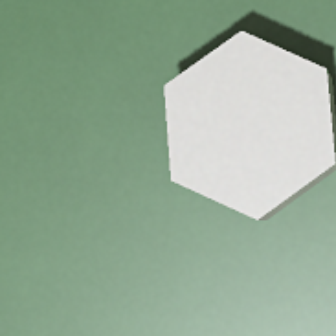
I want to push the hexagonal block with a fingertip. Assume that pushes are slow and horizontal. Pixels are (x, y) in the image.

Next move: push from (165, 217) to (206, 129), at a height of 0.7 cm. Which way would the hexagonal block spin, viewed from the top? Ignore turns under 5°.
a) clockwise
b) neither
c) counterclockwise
a
